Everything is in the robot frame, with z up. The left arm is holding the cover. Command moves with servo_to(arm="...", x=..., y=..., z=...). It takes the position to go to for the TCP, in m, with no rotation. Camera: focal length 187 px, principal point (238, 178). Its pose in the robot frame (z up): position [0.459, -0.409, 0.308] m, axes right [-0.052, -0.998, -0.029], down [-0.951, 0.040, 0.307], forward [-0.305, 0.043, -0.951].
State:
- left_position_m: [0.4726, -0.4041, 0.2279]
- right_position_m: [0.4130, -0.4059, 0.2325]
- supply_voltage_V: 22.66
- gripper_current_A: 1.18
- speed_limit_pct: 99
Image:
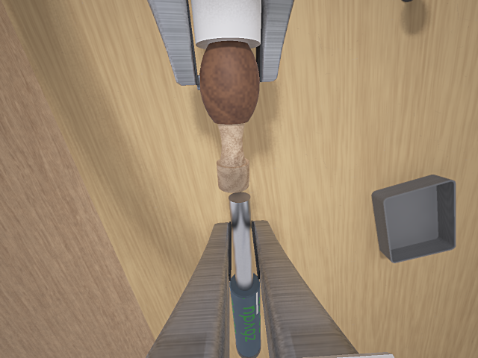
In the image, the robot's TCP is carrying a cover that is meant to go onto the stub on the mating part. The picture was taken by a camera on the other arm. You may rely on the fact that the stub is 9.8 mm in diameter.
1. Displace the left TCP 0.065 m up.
servo_to(arm="left", x=0.4726, y=-0.4041, z=0.2929)
